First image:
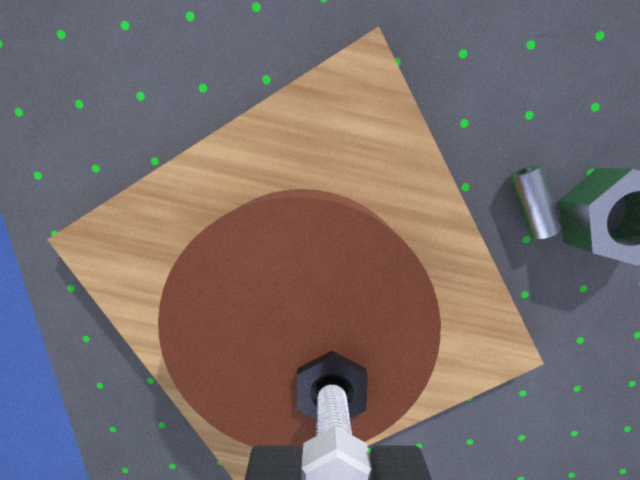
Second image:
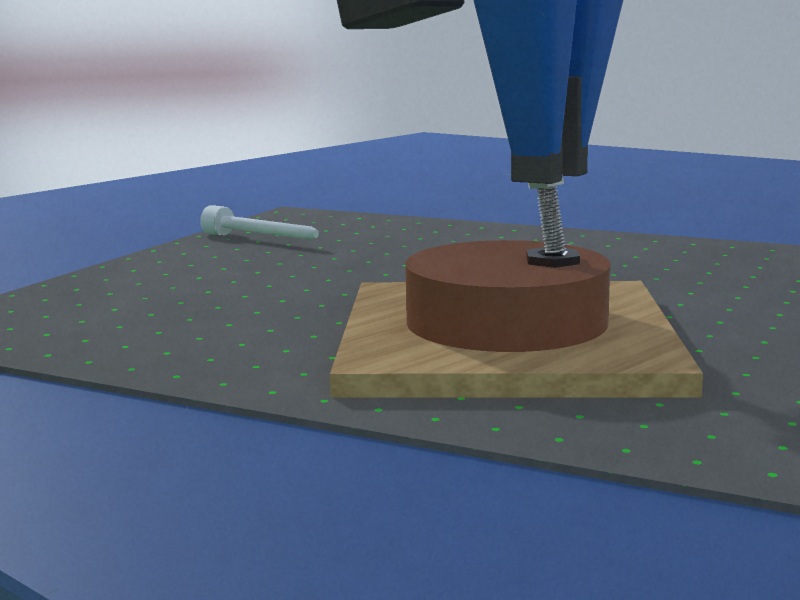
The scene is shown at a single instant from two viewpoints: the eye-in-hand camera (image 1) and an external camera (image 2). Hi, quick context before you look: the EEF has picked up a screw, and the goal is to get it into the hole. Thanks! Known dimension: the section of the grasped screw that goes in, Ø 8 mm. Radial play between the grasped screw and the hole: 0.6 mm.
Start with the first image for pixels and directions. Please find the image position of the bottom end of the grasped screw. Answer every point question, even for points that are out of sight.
(332, 398)
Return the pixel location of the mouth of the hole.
(331, 393)
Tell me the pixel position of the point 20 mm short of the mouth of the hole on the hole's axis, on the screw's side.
(334, 454)
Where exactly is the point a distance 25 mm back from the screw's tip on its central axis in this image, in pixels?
(335, 463)
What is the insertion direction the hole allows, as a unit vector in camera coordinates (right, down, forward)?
[0.02, -0.23, 0.97]
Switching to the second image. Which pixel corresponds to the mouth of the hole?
(552, 252)
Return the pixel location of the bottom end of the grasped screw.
(555, 250)
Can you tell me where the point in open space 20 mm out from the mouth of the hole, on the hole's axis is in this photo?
(553, 199)
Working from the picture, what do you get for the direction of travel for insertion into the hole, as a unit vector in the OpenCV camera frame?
[0.02, 0.96, 0.26]
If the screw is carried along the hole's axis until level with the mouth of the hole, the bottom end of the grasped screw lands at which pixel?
(555, 253)
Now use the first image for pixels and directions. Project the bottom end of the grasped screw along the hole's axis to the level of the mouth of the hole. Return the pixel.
(331, 396)
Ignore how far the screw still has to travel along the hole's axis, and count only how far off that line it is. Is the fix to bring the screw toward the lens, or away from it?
Toward the lens, 1.1 mm.
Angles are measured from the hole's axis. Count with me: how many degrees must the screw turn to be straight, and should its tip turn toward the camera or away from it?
10 degrees, toward the camera.
